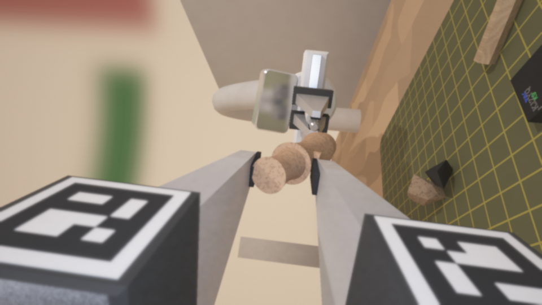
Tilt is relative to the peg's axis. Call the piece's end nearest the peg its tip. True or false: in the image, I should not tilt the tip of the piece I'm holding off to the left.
False
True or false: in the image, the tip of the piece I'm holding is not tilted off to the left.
True
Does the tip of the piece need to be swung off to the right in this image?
No.
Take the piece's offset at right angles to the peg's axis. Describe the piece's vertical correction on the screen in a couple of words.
Move it down
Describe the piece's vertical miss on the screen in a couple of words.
Too far up
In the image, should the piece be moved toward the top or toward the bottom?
Bottom
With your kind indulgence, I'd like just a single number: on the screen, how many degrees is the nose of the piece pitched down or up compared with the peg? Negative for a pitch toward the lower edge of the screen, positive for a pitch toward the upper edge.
-4°
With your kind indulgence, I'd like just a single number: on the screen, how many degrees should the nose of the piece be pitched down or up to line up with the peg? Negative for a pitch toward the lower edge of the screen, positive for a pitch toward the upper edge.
+4°
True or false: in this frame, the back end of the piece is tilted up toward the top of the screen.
True
